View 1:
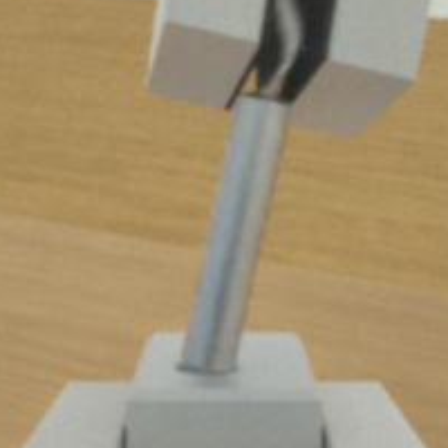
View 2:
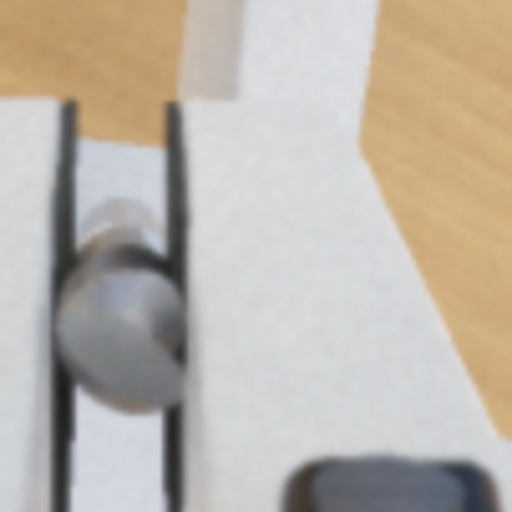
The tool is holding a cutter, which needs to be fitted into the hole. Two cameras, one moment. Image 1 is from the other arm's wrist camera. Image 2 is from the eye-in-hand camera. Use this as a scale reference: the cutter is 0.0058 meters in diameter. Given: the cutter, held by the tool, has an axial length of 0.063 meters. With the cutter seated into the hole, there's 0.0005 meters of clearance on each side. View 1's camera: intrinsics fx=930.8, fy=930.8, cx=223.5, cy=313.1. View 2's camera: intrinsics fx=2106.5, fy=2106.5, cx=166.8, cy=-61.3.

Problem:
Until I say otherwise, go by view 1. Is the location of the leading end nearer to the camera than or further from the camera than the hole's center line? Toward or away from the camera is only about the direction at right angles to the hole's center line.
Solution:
Nearer

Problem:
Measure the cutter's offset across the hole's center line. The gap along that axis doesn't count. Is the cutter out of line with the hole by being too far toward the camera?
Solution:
Yes

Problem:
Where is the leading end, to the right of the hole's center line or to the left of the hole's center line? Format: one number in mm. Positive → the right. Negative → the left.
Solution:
-0.1

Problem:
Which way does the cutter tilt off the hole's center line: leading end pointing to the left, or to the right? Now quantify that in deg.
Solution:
Left, 12 deg

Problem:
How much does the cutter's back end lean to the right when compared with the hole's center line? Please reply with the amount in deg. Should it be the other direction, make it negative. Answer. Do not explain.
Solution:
12

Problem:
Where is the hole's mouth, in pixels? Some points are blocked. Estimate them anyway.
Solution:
[207, 365]

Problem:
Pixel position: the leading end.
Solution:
[206, 368]

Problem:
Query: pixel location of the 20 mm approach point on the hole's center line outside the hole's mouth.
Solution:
[206, 179]

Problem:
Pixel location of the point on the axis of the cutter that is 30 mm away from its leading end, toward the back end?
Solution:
[269, 80]

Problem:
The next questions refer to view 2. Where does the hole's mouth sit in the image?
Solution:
[112, 289]

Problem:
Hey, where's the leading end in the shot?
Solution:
[121, 239]

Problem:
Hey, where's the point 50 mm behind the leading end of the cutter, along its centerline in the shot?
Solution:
[121, 319]

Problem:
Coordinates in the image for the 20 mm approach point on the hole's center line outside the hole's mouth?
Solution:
[184, 316]

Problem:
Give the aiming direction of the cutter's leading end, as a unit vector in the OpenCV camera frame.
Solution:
[-0.02, 0.07, 1.00]

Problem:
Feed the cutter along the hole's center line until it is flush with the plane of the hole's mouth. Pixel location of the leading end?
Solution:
[119, 238]

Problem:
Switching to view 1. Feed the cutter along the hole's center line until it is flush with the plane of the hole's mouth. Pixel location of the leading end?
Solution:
[206, 374]

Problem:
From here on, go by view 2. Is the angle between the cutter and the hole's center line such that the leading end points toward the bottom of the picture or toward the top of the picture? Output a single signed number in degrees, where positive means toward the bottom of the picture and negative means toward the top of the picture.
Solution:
-1
